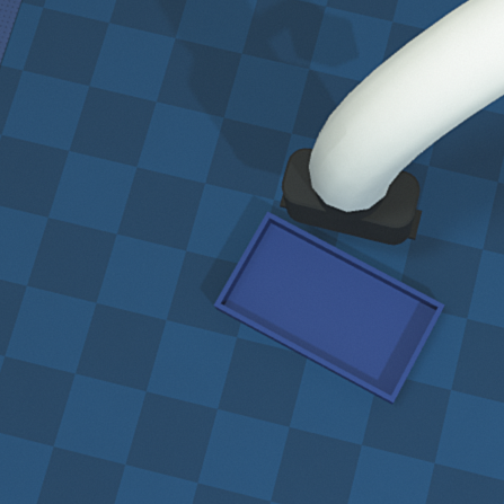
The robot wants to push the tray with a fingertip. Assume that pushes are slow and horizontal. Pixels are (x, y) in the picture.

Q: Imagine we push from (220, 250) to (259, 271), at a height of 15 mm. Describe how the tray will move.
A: It slides along with almost no turn.
